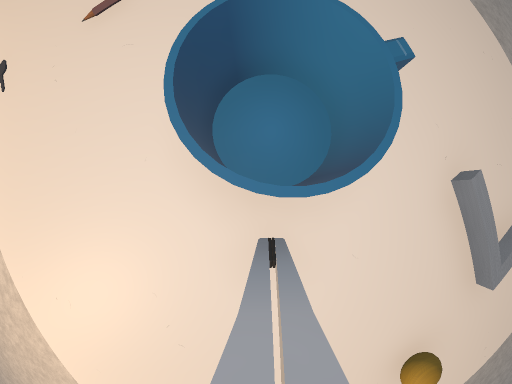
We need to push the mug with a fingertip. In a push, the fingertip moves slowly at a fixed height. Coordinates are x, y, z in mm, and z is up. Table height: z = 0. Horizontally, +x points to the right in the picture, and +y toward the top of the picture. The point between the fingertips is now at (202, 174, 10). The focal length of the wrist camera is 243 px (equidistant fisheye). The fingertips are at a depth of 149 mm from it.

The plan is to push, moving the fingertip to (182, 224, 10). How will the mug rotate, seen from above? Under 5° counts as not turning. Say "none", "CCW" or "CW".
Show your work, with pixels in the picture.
The push goes from (271, 241) to (237, 159).
In the picture, it goes mostly up.
The center of mass is at (286, 109). Projected to the push's height, it's at (281, 122).
The push's line passes left of the center of mass.
Pushing up, left of the center of mass, turns it clockwise.
Answer: CW
